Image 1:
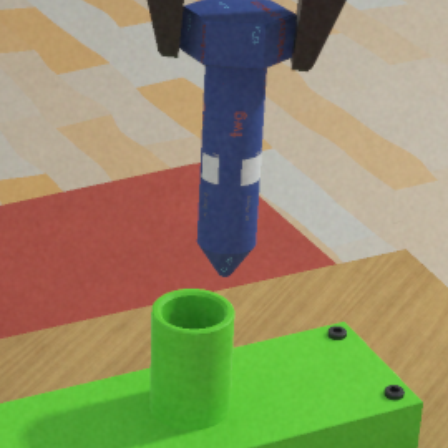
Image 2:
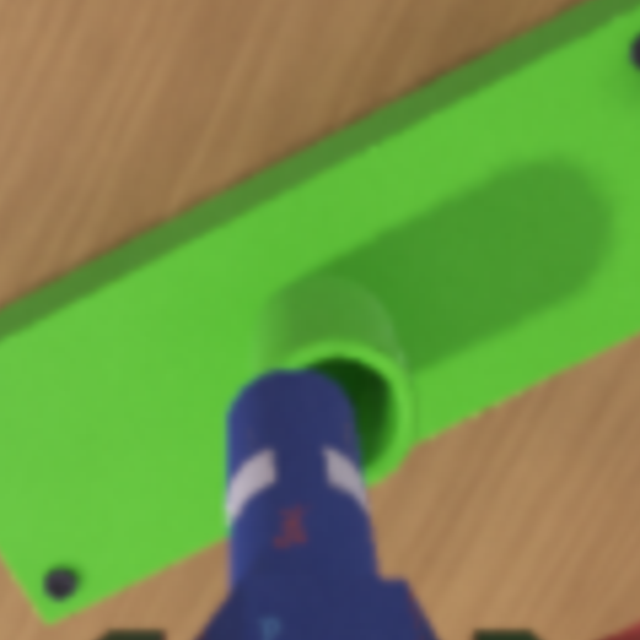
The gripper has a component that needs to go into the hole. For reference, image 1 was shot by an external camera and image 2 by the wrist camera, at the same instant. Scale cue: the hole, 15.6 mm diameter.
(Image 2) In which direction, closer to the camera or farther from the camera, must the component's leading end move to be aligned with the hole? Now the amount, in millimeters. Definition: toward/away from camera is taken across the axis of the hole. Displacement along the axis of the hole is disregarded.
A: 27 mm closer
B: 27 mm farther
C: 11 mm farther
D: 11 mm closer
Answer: C

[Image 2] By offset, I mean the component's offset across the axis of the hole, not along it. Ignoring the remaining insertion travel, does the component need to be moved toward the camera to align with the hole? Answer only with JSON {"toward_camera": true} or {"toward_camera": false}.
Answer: {"toward_camera": false}

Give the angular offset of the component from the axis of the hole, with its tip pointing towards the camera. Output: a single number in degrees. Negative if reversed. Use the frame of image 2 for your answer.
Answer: 6

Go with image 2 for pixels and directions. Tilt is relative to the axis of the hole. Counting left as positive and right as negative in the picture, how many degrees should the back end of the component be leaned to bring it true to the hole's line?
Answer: -2°

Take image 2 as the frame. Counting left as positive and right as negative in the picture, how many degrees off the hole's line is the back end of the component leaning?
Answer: 2°
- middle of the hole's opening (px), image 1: (193, 309)
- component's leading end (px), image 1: (224, 274)
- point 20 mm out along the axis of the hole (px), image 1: (195, 238)
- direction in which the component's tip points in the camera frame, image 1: [-0.05, 0.90, 0.44]
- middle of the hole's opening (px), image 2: (338, 418)
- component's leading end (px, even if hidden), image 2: (286, 391)
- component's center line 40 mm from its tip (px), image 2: (306, 595)
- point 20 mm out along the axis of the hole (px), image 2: (353, 483)
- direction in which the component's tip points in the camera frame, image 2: [-0.07, -0.51, 0.86]
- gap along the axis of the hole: 16 mm
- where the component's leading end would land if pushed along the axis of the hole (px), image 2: (279, 345)
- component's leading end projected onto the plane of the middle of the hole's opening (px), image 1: (222, 332)

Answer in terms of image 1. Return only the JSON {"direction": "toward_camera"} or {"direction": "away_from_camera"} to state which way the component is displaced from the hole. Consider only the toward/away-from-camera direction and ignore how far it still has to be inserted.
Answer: {"direction": "toward_camera"}
